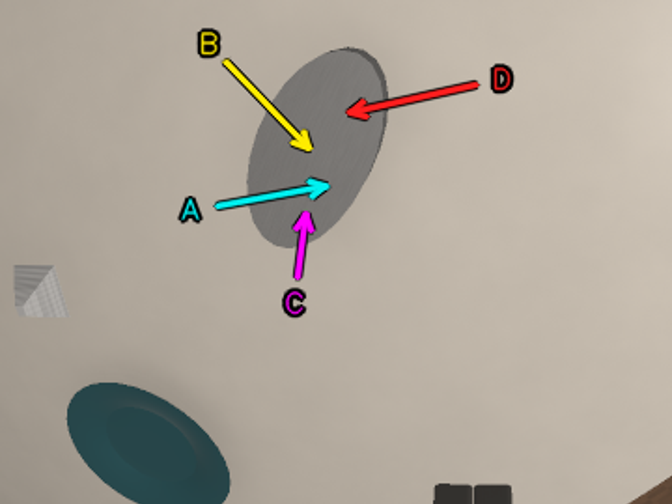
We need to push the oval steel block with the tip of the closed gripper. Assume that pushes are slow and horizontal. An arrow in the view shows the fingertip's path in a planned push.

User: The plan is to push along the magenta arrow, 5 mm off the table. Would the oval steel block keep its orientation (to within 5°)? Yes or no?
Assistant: Yes
